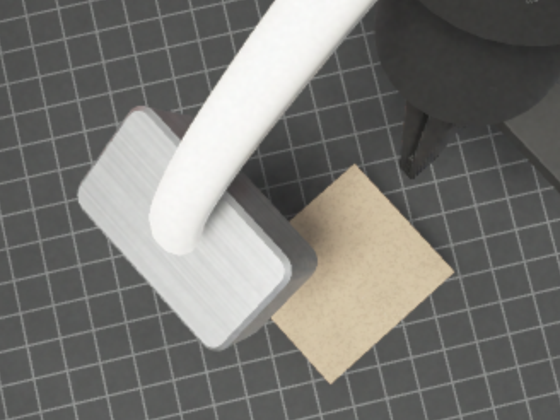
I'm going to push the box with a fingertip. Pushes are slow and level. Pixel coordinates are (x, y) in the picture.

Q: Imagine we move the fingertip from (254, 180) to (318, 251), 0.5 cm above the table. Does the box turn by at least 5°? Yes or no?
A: No
